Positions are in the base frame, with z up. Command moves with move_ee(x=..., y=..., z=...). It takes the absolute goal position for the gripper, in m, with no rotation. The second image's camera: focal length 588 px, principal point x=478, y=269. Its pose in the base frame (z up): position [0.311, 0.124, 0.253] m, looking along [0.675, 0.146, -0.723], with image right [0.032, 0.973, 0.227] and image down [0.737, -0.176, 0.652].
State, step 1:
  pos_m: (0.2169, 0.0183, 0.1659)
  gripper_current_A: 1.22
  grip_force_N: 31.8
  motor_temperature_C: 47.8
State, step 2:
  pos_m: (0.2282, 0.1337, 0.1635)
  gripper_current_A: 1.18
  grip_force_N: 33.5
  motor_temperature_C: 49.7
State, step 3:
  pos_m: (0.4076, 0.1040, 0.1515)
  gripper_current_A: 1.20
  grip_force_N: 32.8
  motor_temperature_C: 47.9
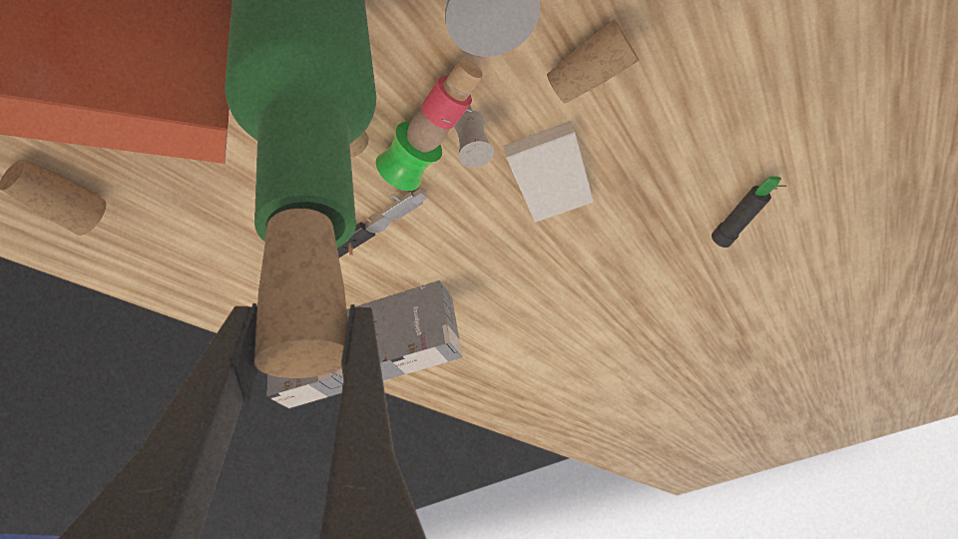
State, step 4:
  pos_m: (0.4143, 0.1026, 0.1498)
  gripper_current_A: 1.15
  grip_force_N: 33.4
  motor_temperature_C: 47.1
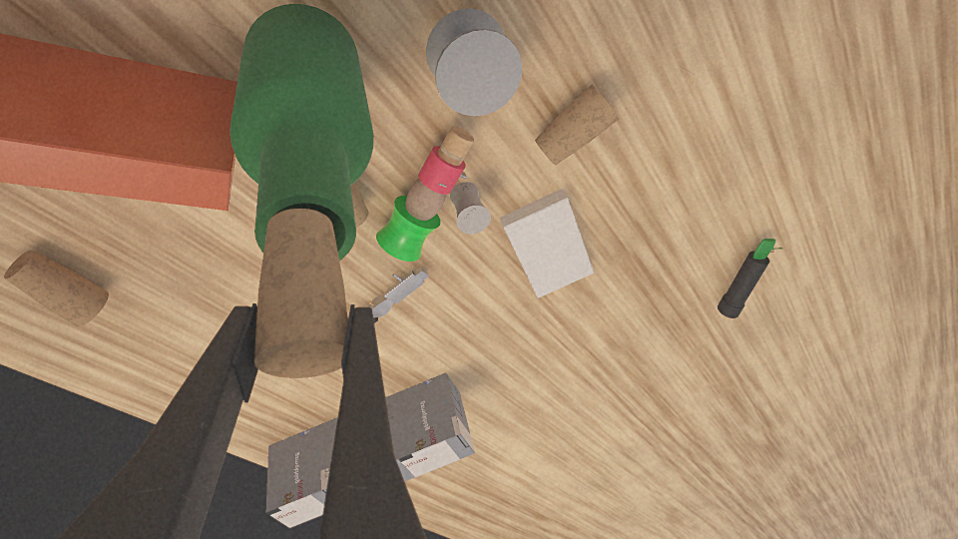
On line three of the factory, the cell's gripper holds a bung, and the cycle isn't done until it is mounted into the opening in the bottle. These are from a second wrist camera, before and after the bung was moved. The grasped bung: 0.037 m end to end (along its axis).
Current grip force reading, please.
33.4 N
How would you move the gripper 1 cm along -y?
move_ee(x=0.4143, y=0.0926, z=0.1498)
